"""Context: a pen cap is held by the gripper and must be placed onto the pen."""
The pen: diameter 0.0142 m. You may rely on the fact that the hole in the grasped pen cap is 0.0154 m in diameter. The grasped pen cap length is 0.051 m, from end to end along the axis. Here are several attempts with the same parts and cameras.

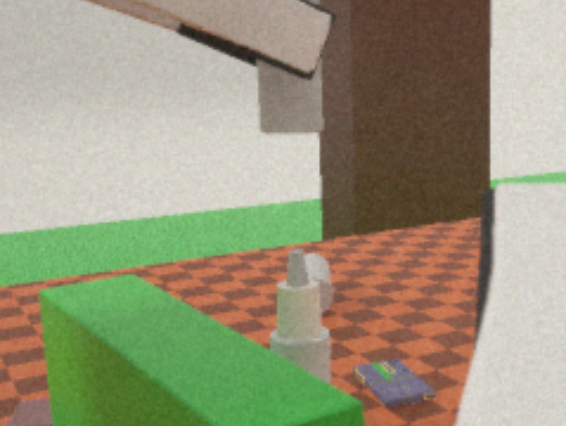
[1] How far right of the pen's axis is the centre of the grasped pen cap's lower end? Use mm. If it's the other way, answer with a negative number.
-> 0.0
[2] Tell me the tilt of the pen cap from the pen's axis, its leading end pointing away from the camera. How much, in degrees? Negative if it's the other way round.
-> 0
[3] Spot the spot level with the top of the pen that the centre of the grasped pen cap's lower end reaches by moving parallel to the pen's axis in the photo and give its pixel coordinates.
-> [296, 251]

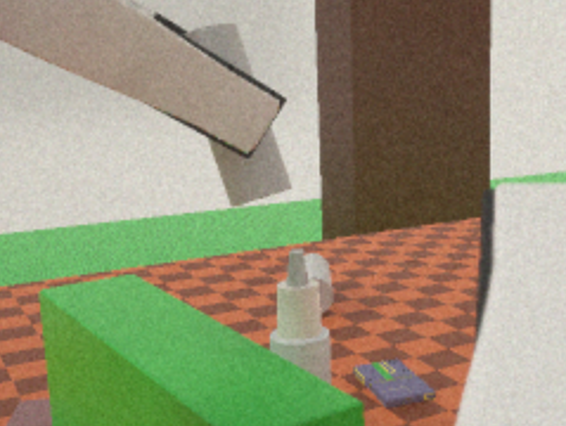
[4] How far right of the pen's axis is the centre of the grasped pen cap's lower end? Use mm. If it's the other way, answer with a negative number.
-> -9.5
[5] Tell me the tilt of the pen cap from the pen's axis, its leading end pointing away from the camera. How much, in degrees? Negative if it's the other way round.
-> -10
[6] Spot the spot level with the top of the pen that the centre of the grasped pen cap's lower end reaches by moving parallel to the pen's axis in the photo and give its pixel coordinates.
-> [265, 257]

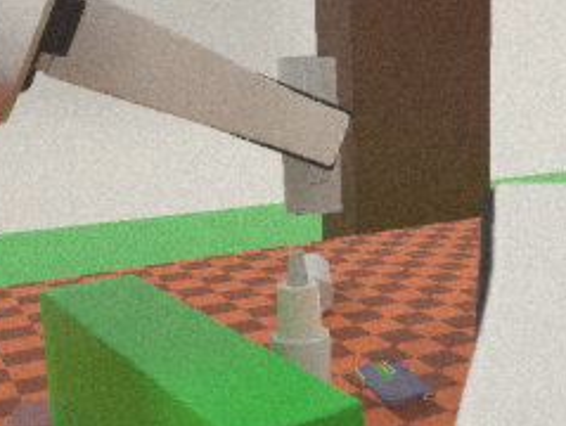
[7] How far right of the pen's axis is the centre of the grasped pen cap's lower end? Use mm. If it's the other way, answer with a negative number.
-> 5.9
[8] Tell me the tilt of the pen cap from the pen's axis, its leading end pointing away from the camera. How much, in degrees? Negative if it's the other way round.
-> -7
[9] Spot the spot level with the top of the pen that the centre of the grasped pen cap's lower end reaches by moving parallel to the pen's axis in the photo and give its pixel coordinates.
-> [314, 236]

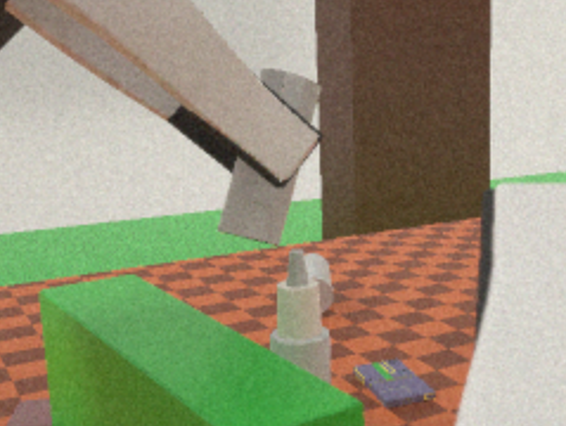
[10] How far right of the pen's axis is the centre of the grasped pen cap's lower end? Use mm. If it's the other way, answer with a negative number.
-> -14.3
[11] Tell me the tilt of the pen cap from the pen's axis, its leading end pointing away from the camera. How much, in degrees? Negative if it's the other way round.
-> -14
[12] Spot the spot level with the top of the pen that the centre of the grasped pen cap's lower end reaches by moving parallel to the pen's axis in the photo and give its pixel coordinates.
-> [249, 257]

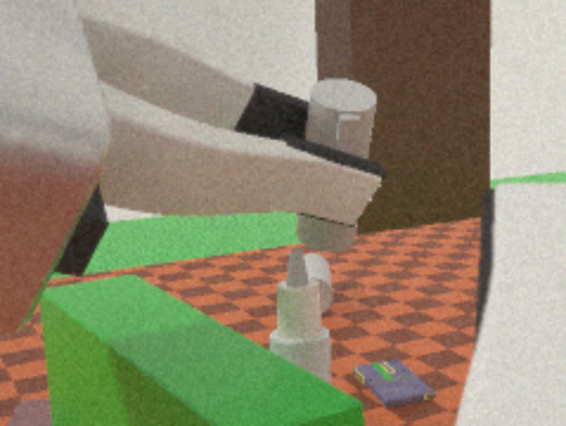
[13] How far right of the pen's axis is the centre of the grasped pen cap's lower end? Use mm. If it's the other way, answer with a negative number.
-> 9.3
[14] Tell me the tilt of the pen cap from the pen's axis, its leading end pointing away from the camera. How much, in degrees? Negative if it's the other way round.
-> 26
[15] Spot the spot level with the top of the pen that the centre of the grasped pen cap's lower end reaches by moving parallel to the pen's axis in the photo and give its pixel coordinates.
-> [326, 247]

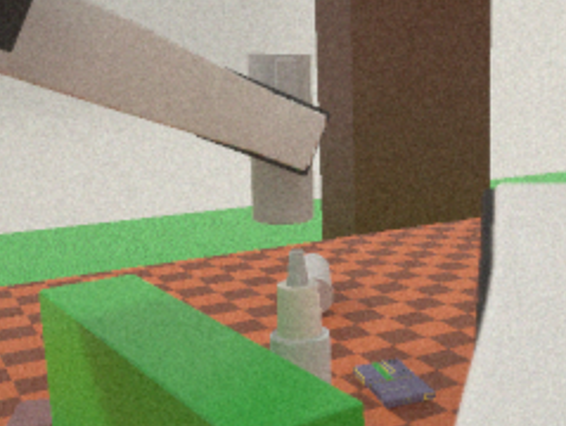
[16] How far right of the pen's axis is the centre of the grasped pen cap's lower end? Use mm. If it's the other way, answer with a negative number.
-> -3.6
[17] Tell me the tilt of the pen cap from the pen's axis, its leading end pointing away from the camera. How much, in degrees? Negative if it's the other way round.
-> 1
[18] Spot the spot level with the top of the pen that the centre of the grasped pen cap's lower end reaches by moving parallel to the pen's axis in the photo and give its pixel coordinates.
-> [284, 249]

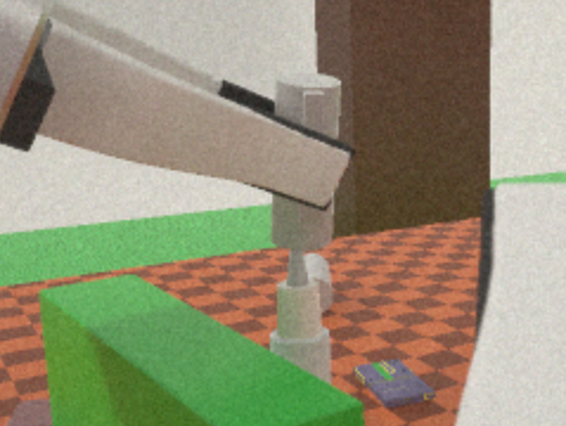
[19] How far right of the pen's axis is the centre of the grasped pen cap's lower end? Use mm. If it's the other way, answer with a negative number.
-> 1.7
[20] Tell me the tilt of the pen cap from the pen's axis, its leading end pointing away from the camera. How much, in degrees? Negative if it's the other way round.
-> 11
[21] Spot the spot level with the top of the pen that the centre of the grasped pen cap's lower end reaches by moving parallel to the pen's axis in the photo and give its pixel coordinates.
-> [301, 250]

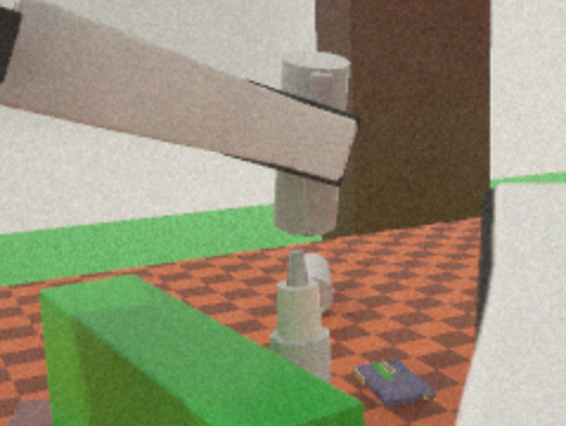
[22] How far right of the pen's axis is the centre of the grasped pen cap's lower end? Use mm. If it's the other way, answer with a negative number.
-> 2.8
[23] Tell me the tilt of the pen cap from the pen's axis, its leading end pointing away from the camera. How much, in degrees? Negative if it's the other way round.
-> 14
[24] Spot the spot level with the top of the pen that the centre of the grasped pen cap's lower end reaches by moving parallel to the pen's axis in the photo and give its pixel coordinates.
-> [305, 255]
